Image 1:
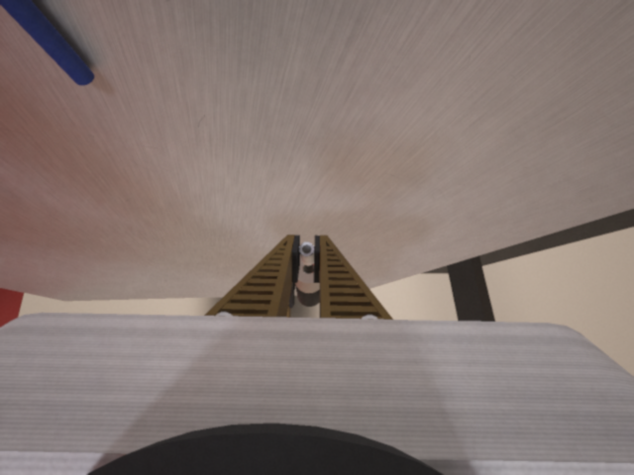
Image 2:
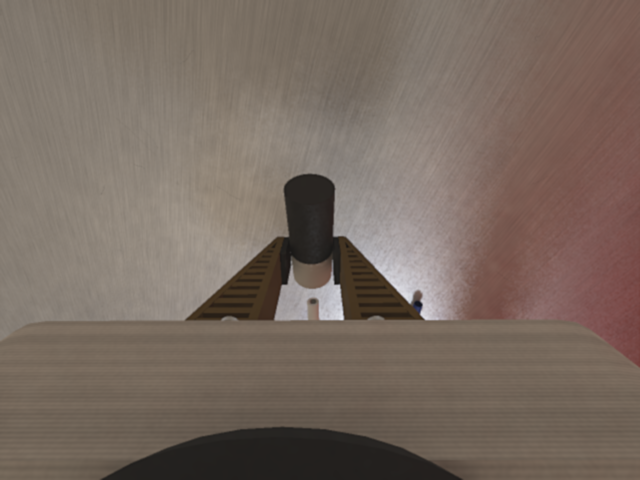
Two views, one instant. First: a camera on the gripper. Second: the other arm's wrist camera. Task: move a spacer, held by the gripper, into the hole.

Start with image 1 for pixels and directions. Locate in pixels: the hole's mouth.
x=308, y=267

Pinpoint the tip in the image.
x=308, y=259

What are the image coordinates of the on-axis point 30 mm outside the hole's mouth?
x=308, y=245

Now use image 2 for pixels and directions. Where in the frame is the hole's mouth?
x=312, y=272

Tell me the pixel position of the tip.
x=313, y=301

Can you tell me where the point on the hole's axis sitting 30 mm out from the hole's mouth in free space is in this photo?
x=313, y=303

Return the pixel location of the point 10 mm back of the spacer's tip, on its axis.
x=313, y=314

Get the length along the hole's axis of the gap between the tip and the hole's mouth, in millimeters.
21.2 mm

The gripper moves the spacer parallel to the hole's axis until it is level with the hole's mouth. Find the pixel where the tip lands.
x=312, y=279

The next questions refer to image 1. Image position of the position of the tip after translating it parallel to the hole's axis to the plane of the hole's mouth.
x=308, y=273

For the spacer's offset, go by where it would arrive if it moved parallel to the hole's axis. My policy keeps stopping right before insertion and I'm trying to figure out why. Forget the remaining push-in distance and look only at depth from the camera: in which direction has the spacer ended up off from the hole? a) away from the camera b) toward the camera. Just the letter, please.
b

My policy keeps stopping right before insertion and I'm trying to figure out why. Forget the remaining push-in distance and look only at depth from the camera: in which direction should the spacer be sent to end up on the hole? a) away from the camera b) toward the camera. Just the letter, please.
a

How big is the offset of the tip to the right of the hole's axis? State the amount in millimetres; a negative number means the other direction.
-0.1

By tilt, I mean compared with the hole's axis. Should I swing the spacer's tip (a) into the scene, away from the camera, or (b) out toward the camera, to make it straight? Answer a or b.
b

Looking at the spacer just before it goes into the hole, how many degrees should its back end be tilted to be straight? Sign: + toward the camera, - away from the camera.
-15°

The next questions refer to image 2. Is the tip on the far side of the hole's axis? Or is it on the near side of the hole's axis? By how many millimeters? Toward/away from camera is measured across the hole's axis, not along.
near side, 3.8 mm

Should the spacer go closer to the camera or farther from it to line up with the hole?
Farther
